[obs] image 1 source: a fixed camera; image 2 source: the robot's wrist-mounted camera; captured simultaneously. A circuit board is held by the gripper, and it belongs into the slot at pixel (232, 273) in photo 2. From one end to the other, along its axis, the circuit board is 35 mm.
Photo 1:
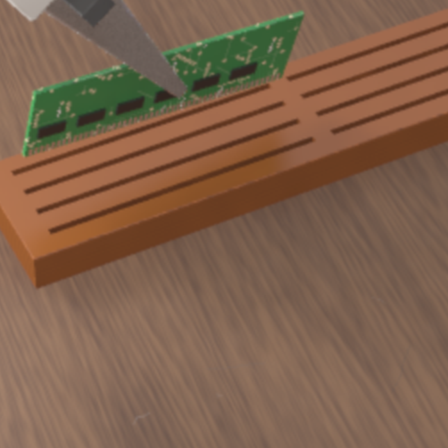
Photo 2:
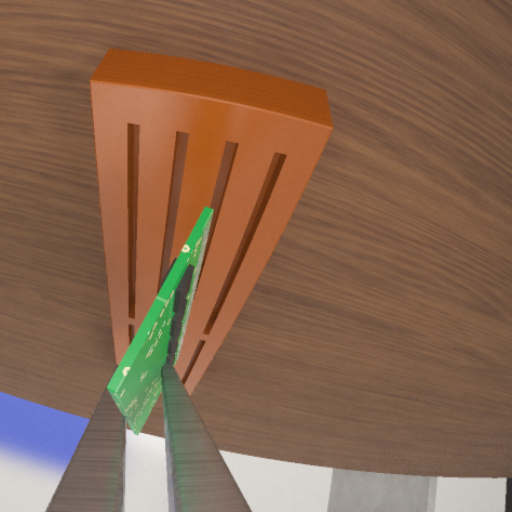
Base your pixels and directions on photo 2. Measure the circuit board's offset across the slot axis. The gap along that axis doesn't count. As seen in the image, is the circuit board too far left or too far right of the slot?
Too far left
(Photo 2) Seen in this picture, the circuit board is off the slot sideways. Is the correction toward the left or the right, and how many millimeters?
Toward the right, 11.0 mm
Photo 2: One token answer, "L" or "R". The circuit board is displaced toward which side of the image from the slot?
L
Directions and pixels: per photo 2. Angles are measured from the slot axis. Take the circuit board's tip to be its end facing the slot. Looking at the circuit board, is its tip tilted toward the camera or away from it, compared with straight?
toward
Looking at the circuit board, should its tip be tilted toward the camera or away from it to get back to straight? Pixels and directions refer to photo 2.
away
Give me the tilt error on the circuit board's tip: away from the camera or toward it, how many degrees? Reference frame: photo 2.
Toward the camera, 3°
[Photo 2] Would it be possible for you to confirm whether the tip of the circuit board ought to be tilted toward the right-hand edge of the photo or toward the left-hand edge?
It ought to be tilted toward the left-hand edge.
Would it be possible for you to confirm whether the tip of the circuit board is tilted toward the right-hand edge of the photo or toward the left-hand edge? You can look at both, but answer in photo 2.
It is tilted toward the right-hand edge.
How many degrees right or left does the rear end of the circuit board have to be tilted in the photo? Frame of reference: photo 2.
15° right.
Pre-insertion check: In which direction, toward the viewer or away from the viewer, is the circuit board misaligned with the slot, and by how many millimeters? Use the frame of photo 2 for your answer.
Toward the viewer, 2.0 mm
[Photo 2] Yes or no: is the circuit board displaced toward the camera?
Yes
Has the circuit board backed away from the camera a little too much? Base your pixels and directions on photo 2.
No
